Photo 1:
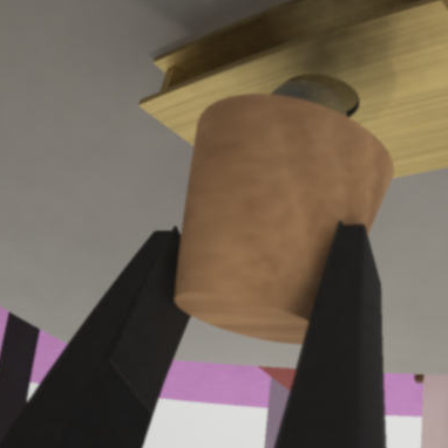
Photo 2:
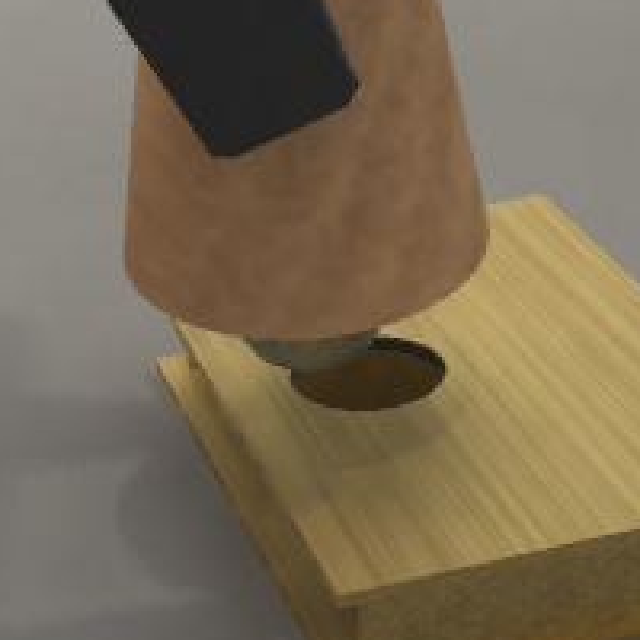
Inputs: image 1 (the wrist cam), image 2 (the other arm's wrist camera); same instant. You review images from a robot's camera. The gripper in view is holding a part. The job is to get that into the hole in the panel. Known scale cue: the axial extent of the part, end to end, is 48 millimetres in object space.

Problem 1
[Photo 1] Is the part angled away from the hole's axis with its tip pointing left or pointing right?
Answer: right
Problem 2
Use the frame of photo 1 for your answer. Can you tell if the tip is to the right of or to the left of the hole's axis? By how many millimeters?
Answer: 1.9 mm left
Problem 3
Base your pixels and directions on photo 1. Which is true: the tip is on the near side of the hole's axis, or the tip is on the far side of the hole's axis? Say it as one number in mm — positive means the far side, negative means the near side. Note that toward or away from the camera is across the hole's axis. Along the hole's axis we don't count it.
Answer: -5.9
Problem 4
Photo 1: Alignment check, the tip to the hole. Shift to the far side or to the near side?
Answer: far side
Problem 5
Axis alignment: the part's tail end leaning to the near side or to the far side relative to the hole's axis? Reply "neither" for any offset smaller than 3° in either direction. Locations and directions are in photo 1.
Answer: neither
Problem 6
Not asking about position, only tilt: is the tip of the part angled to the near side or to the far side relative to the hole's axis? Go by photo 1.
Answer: near side
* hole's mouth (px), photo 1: [319, 99]
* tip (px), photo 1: [310, 101]
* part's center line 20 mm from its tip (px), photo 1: [285, 184]
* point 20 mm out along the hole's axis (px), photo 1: [305, 178]
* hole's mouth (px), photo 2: [367, 372]
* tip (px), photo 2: [311, 334]
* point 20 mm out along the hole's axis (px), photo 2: [359, 214]
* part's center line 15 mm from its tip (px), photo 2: [303, 222]
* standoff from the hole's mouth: 5.0 mm
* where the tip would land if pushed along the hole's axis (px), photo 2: [314, 372]
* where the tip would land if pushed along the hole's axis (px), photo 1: [313, 82]
